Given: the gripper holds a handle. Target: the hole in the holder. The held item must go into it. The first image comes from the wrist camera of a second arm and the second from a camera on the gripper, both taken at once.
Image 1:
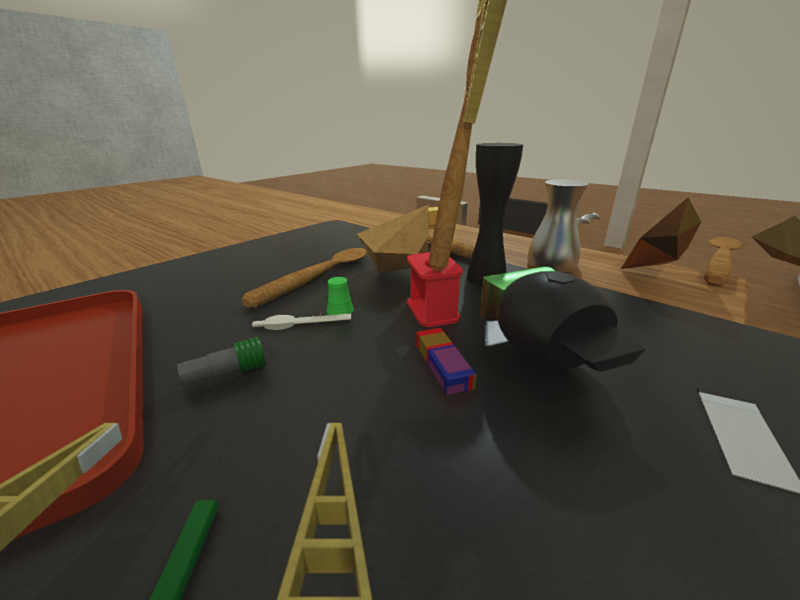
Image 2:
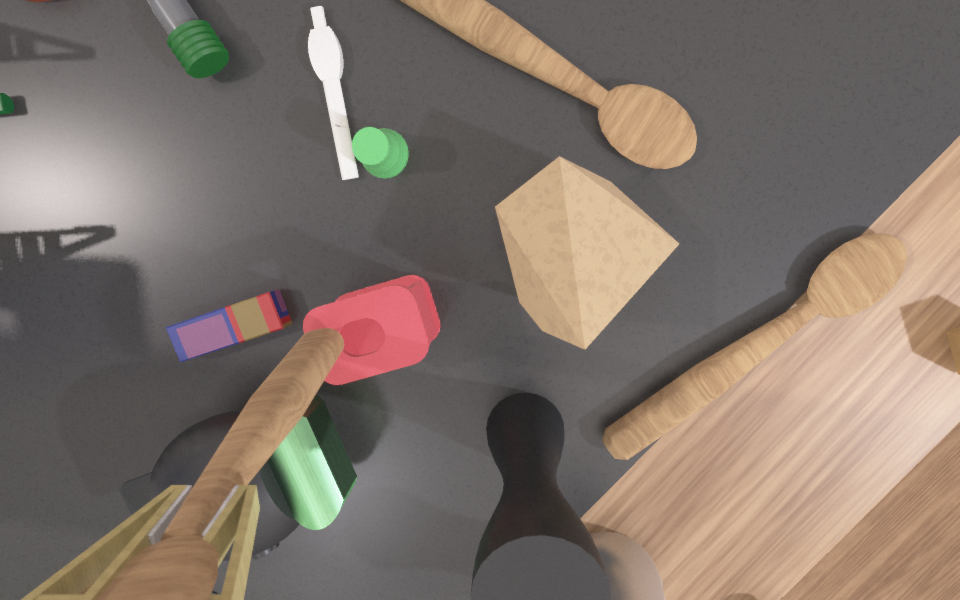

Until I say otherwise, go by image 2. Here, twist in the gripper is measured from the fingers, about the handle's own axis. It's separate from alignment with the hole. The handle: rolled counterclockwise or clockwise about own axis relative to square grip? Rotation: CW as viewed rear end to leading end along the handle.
counterclockwise

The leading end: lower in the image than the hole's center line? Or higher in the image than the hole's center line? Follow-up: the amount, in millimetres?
1 mm lower

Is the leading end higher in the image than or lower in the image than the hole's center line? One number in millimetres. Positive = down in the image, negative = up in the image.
1

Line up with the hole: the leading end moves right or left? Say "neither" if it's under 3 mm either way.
right

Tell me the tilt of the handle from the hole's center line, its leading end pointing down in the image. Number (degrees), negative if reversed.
-9

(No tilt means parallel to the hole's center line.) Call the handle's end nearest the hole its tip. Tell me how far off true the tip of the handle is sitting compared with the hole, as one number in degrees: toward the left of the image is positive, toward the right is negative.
3°

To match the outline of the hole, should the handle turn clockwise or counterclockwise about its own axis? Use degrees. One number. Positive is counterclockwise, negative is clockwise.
5

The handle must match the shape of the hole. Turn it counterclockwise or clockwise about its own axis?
counterclockwise
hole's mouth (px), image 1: (434, 263)
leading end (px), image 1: (436, 268)
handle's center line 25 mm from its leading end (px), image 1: (444, 231)
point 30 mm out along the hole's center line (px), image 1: (436, 220)
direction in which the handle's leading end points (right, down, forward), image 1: [-0.14, 0.90, 0.41]
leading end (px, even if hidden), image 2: (325, 339)
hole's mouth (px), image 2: (361, 337)
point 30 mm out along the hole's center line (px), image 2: (336, 358)
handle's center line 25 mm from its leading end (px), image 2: (304, 369)
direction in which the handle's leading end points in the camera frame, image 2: [0.00, -0.30, 0.95]
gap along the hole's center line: 2 mm
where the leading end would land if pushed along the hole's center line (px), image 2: (326, 338)
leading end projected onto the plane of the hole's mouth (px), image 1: (436, 270)

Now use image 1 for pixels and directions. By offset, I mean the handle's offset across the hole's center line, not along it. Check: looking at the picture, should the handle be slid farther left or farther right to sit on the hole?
Farther left

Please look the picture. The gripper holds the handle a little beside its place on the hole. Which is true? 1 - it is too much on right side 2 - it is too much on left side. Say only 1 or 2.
1

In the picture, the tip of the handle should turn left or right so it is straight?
right

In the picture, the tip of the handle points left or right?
left
